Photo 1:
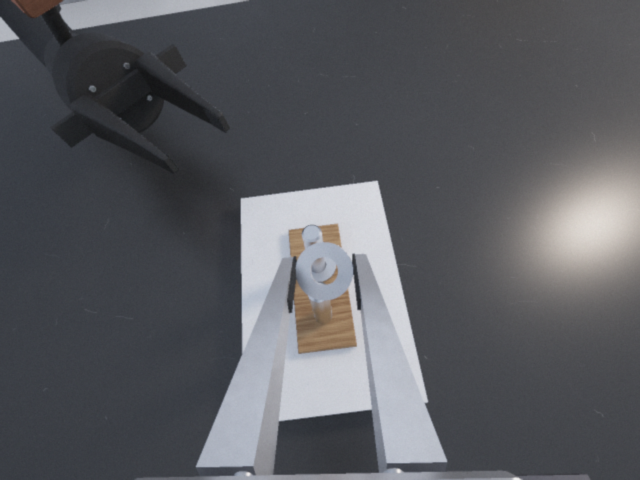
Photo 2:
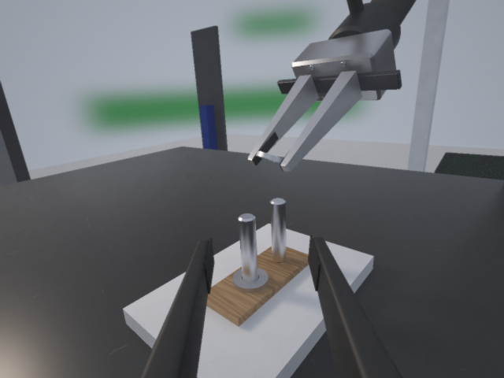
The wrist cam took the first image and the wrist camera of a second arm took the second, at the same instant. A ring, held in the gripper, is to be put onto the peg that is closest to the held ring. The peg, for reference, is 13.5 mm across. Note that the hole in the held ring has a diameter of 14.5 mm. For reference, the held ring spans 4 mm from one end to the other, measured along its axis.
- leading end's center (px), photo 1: (324, 270)
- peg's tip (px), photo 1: (318, 291)
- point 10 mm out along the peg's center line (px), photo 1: (317, 285)
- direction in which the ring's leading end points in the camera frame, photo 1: [0.14, 0.04, 0.99]
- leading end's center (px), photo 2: (272, 161)
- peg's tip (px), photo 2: (277, 200)
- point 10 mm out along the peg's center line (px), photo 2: (277, 189)
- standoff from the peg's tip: 34.3 mm
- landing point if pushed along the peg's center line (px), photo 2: (273, 198)
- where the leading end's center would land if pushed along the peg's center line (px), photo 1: (327, 291)
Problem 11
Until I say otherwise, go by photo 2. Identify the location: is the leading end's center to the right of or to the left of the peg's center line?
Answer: left
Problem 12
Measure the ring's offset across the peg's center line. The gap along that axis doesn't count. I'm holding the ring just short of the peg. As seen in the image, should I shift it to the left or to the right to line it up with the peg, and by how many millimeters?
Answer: To the right, 3.9 mm
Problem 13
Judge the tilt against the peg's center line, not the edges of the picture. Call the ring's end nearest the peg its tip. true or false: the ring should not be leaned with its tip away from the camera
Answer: false
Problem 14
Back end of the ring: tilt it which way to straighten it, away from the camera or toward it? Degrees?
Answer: Toward the camera, 15.2°
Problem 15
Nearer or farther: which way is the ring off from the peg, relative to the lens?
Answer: Farther
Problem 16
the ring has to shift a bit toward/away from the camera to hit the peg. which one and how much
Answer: toward, 4.4 mm
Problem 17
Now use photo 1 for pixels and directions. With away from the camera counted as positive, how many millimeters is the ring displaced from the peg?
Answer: -1.5 mm
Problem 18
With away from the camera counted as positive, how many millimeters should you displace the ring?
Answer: 1.5 mm
